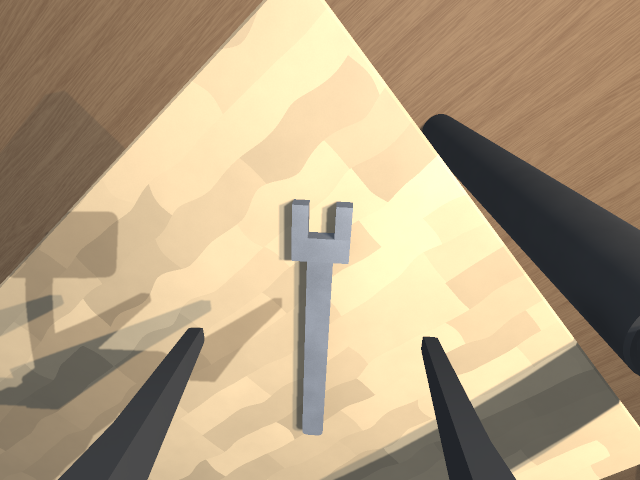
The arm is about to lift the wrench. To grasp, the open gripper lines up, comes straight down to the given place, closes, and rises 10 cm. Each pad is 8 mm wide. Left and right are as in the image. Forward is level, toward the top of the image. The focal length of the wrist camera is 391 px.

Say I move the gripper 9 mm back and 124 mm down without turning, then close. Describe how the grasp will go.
It swings in the fingers, since they grip too far from its center of mass.

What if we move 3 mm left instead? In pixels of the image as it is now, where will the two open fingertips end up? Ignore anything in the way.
(196, 333) and (413, 342)

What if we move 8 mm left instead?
(185, 332) and (402, 341)
